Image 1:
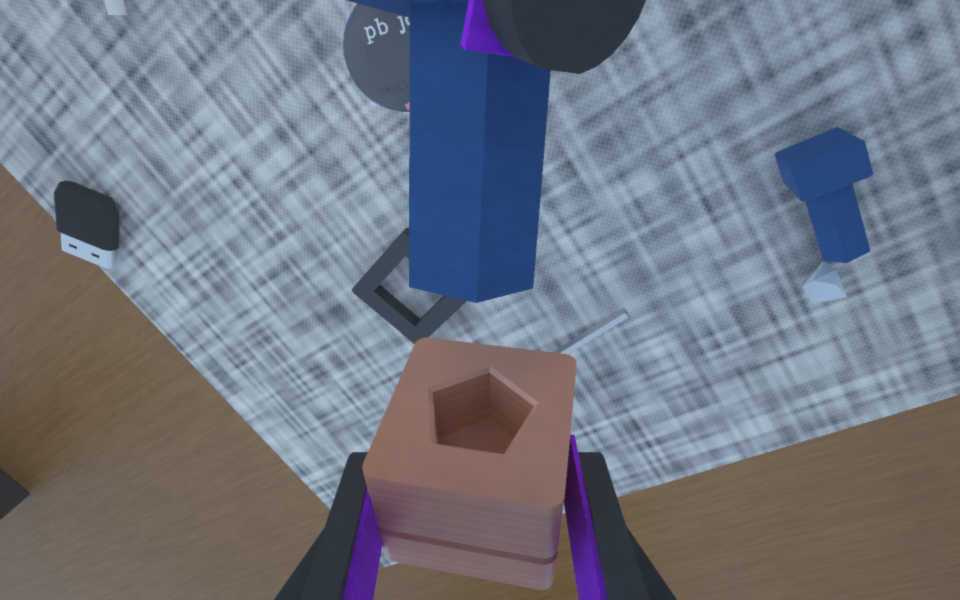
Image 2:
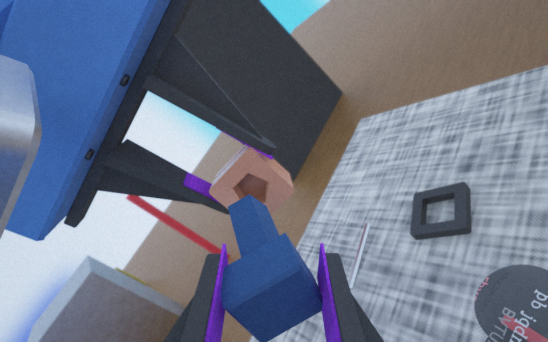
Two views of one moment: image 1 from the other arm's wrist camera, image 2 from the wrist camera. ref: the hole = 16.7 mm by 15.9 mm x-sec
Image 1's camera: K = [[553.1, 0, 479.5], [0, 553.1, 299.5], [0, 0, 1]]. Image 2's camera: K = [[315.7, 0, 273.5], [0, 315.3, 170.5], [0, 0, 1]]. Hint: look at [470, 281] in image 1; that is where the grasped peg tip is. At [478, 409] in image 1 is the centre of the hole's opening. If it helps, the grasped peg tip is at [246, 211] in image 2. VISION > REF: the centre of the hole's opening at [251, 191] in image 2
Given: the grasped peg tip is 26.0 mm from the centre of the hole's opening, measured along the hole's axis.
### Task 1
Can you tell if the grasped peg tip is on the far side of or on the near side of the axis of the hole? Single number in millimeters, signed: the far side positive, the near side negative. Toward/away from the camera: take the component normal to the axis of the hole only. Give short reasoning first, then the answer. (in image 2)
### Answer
Image 2: tip at [246, 211], hole at [251, 191]
Image 1: tip at [470, 281], hole at [478, 409]
Let g be the gap along the axis, d the offset away from image 2's camera, and s the offset to the right in image 2
s ≈ -1.3 mm
In image 2 it looks 7.9 mm out along the axis: 0.35 g + 0.94 d + 0.01 s = 7.9
In image 1 it looks 15.7 mm out along the axis: 0.65 g + 0.31 d + 0.7 s = 15.7
Solving: g = 26.2 mm, d = -1.3 mm
So: -1.3
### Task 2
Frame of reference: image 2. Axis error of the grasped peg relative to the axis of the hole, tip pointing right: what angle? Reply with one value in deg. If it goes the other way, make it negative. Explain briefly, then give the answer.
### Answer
Tip at [246, 211]
30 mm back along its center line: [266, 270]
If it were straight, that would be at [241, 253]
The difference has a component of 27.0 px right
At about 3.34 px/mm, that's 27.0 / 3.34 = 8.1 mm
Its tail end leans asin(8.1 / 30) = 16° that way, so its tip points left
So: -16
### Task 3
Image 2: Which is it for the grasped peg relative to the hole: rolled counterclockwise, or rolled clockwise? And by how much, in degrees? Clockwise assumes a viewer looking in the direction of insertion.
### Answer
clockwise, 19°
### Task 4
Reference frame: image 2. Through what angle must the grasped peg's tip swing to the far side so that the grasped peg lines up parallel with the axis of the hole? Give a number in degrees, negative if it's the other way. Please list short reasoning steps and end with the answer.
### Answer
Tip at [246, 211]
30 mm back along its center line: [266, 270]
If it were straight, that would be at [241, 253]
The difference has a component of 17.9 px to the far side
At about 2.93 px/mm, that's 17.9 / 2.93 = 6.1 mm
Its tail end leans asin(6.1 / 30) = 12° that way, so its tip points to the near side
So: 12
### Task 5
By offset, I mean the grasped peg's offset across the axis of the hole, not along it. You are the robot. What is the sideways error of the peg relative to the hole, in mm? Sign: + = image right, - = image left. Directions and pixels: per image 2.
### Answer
-1.3 mm
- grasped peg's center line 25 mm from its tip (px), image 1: [478, 65]
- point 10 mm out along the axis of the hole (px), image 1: [477, 363]
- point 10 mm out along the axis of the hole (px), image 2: [251, 199]
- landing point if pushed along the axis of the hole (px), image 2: [249, 188]
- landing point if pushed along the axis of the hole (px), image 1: [476, 417]
